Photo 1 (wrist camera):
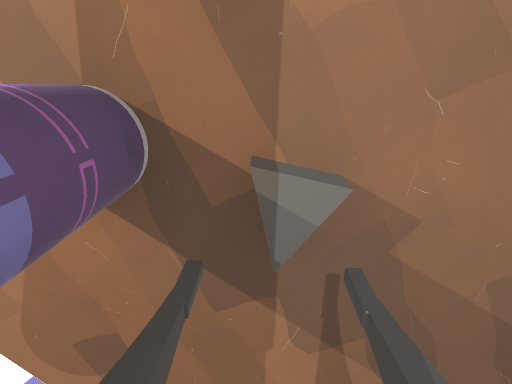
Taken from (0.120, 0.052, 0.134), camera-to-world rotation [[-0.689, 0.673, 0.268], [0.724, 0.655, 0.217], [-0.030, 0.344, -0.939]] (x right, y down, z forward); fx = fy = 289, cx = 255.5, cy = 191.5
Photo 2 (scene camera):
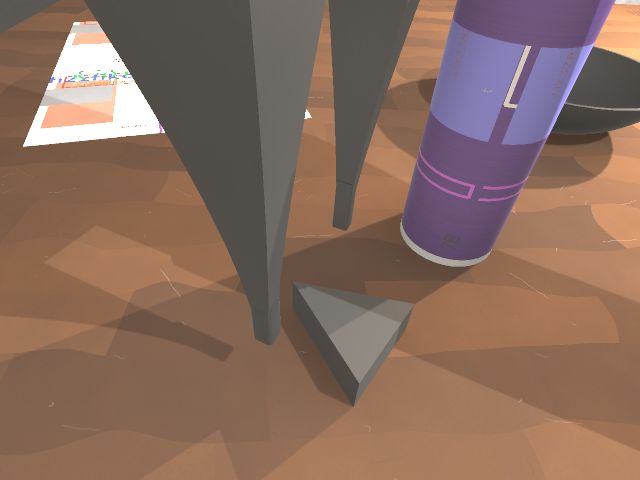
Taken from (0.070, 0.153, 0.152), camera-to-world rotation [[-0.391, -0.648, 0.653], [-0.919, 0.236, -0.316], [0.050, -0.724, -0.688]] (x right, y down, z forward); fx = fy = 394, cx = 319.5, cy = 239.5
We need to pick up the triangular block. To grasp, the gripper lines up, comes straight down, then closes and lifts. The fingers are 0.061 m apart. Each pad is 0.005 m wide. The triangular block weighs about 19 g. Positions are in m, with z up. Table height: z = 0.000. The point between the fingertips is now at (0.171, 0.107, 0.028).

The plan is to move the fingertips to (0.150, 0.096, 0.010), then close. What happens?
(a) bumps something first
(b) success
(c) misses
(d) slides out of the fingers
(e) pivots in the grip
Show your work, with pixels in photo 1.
Open fingertips: (220, 201) and (351, 207)
Their height above the table: 0.010 m
Way in: clear.
The fingers overlap it by 0.010 m from their tips.
Width at the pads: 0.031 m
Once gripped, the pads press on it about 25° from head-on.
Weight: about 19 g
Center of mass: (290, 203), 0.001 m horizontally from the middle of where it's gripped
The pads can hold that.
Answer: b
